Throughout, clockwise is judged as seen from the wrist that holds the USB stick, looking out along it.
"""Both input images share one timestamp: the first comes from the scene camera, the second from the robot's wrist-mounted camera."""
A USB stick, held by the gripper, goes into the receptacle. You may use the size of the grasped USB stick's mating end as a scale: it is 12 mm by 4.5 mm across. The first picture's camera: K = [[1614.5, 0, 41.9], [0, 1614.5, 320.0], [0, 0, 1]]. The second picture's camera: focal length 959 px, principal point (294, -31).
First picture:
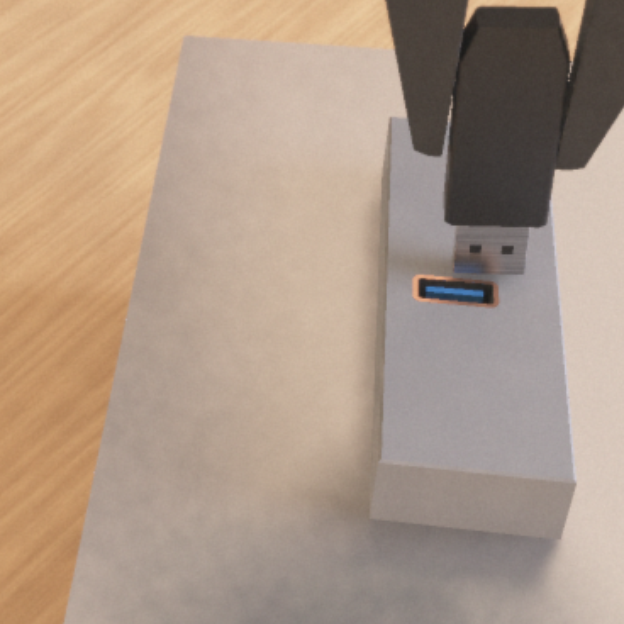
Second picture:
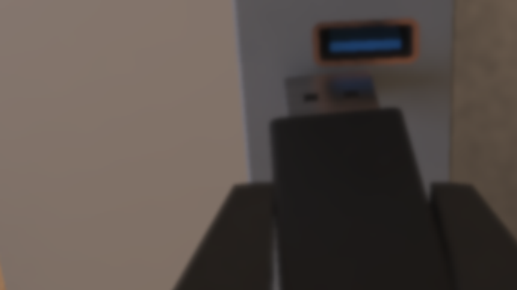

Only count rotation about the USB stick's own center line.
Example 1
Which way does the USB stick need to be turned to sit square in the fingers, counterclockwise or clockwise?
Clockwise
